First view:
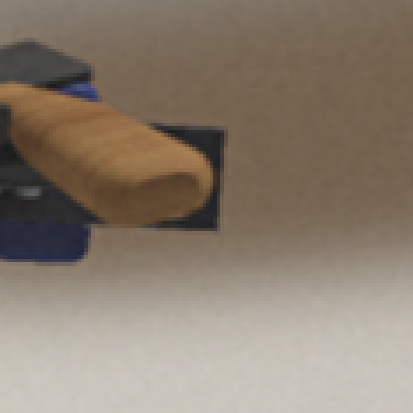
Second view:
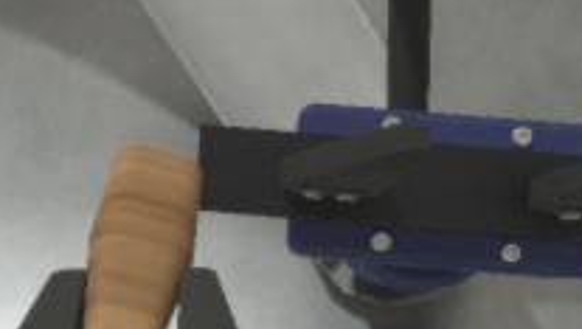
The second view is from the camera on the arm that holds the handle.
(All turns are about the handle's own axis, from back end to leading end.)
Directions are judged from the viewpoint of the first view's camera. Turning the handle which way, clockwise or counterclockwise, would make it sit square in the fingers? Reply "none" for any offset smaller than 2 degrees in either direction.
clockwise

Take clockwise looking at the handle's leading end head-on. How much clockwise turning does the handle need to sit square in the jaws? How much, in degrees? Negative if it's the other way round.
17
